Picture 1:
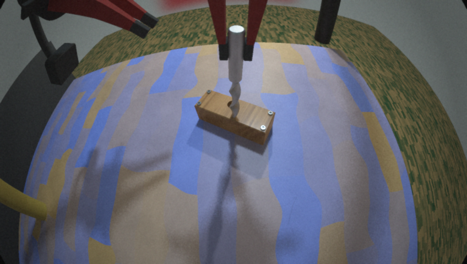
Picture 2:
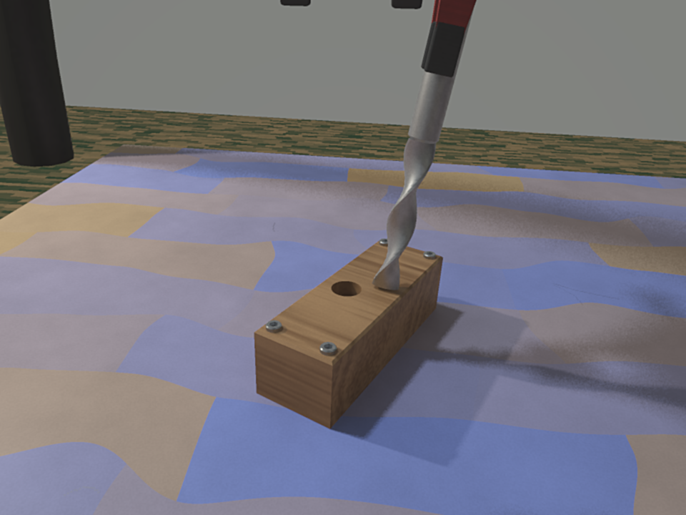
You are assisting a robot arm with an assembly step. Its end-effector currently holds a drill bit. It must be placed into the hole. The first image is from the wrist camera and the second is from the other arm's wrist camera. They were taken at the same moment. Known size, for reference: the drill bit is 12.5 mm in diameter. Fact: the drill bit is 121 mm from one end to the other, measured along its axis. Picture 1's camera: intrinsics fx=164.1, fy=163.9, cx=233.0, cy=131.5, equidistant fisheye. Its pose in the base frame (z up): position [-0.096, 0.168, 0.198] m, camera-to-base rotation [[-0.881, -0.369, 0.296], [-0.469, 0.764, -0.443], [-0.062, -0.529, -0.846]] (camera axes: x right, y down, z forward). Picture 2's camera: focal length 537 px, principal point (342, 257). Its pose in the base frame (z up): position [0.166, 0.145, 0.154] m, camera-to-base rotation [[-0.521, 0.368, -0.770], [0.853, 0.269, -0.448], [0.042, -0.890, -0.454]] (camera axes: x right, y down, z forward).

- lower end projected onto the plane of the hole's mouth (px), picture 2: (385, 288)
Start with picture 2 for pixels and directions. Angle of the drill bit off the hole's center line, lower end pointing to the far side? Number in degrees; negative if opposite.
-4
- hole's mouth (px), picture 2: (346, 288)
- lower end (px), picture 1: (234, 113)
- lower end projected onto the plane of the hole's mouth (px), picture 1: (234, 114)
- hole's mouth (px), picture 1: (232, 104)
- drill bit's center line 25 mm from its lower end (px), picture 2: (398, 235)
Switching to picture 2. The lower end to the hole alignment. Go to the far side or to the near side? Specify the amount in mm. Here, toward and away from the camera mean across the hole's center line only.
2.9 mm to the near side
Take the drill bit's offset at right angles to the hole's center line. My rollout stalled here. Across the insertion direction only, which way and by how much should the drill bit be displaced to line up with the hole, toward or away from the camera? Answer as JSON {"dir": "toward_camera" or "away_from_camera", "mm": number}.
{"dir": "toward_camera", "mm": 2.9}
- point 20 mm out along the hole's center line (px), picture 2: (348, 248)
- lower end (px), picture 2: (385, 286)
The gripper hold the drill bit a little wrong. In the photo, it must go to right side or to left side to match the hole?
Left side
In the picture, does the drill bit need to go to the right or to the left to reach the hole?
It needs to go to the left.
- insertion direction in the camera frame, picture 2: [-0.04, 0.89, 0.45]
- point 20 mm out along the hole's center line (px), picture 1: (231, 93)
